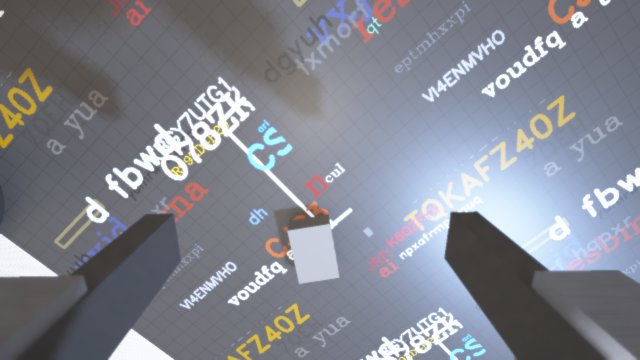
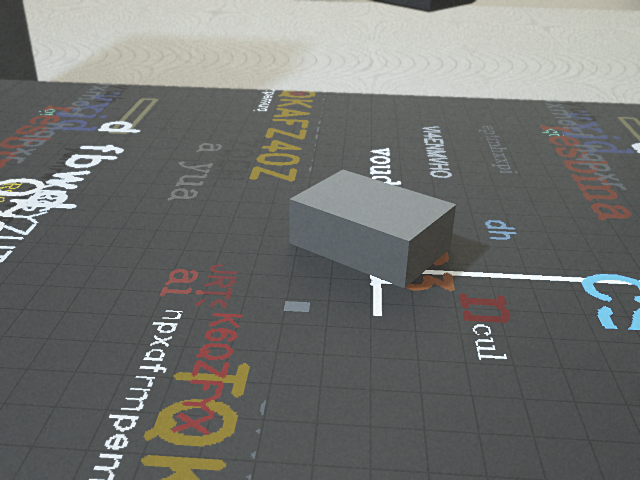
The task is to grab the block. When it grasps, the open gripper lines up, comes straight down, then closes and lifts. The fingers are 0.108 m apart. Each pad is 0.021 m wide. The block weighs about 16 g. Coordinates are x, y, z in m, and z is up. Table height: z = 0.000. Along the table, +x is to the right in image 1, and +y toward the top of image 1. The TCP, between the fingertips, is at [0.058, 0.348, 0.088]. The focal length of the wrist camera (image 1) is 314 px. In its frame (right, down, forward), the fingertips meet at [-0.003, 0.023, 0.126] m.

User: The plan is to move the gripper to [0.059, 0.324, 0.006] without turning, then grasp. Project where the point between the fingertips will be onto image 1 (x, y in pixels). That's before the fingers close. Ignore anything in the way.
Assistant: [314, 210]

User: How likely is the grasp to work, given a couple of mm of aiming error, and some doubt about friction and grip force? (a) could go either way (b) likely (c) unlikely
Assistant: a

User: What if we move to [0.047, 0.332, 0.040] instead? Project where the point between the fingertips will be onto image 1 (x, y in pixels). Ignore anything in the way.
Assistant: [294, 220]

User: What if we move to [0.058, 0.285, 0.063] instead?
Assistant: [314, 318]
